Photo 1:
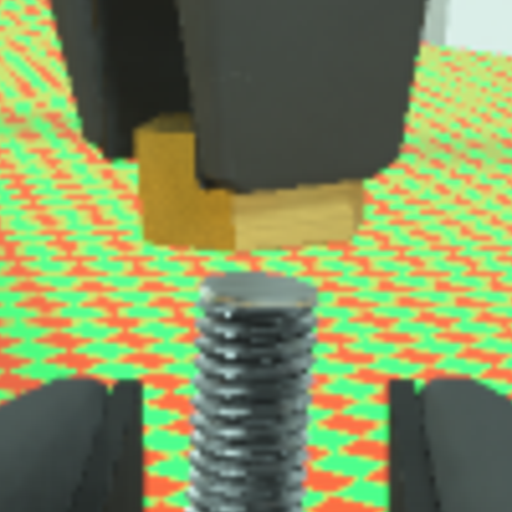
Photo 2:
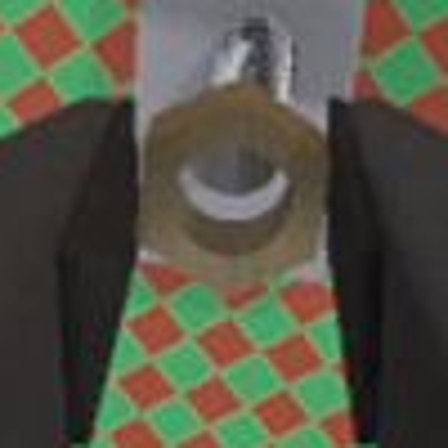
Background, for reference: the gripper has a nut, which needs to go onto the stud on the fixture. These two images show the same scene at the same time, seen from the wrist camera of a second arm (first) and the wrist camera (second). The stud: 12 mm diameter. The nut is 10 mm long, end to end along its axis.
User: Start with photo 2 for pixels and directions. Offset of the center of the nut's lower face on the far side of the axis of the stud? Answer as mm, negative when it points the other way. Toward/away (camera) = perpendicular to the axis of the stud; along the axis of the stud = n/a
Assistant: 0

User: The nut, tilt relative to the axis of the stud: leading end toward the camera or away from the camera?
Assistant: Away

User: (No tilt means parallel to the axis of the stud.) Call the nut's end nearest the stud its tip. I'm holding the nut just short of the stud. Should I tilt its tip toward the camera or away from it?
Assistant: Toward the camera.

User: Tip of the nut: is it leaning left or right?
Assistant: Left.

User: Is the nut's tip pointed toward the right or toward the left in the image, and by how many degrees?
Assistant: Toward the left, 3.2°
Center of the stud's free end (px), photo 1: [259, 285]
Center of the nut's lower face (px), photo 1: [257, 231]
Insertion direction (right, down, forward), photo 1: [-0.07, 0.93, 0.35]
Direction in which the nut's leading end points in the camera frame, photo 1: [0.04, 0.95, 0.32]
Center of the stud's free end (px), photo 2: [232, 153]
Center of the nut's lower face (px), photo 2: [233, 169]
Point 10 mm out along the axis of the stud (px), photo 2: [223, 190]
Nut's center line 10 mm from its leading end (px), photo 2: [231, 201]
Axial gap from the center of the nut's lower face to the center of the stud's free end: 5 mm
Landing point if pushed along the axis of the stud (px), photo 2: [237, 152]
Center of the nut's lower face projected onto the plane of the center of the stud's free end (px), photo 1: [253, 283]
